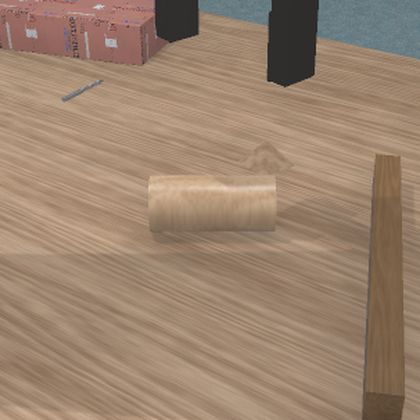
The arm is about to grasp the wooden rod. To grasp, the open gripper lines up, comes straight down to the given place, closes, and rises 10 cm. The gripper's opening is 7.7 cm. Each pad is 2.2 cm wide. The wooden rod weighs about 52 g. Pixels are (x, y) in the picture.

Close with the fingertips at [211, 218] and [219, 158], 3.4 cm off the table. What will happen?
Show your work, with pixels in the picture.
Way in: clear.
The fingers overlap it by 0.3 cm from their tips.
They meet a corner or a slope.
That's too steep for friction to hold.
Answer: It slips out of the fingers as they lift.
